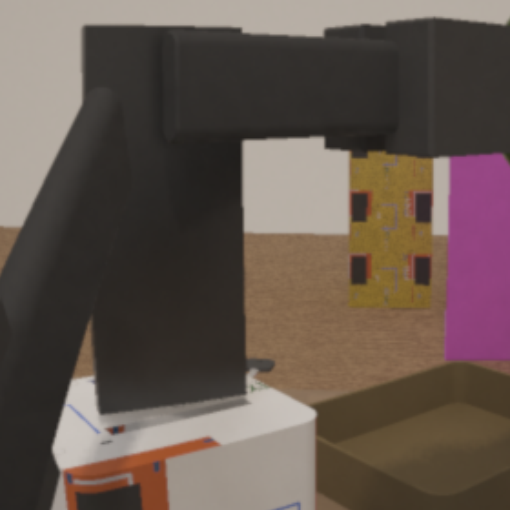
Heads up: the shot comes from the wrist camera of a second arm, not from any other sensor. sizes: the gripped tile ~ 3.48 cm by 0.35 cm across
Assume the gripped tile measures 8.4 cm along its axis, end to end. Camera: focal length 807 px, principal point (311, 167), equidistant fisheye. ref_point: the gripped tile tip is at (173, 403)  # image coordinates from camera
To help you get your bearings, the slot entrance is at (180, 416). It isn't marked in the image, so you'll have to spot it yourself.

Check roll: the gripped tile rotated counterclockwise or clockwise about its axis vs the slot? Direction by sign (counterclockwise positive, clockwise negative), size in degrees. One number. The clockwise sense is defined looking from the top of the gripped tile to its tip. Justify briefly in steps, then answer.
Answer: Across its tip, its midline runs from (98, 412) to (244, 392)
Matched to the slot, that would run from (101, 417) to (238, 388)
So it's rolled about 10° clockwise
Answer: -10
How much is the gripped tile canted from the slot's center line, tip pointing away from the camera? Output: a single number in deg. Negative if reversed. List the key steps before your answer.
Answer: If it were straight, the gripped tile would be seen about 68° from end-on
It's seen about 68° from end-on
Its top leans 68 - 68 = 0°
Answer: 0
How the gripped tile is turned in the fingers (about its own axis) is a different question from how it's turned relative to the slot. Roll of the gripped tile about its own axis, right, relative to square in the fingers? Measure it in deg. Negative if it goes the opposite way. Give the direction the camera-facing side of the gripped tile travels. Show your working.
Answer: Across its tip, its midline runs from (98, 412) to (244, 392)
Square in the fingers, that would run from (102, 418) to (238, 388)
So it's rolled about 11° left
Answer: -11
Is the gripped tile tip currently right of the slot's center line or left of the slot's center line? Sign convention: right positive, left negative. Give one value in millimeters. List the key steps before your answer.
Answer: Tip at (173, 403), slot at (180, 416)
Gap along the axis ≈ 2.5 mm
Pushed straight in, it lands at (173, 413)
Its miss has a component of 7.1 px left
Scale that way ≈ 4.41 px/mm
Offset = 7.1 / 4.41 = 1.6 mm
Answer: -1.6
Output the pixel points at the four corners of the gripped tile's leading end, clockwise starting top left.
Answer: (96, 410), (241, 390), (247, 394), (99, 415)
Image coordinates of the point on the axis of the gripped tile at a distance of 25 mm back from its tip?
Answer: (168, 296)
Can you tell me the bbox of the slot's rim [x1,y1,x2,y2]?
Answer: [104, 397, 253, 435]
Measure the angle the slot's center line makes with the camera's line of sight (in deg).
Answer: 68
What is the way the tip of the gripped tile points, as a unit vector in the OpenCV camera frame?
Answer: [0.00, 1.00, 0.09]
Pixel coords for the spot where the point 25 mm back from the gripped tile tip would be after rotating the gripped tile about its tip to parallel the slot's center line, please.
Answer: (168, 296)
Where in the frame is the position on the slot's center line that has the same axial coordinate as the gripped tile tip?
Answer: (180, 406)
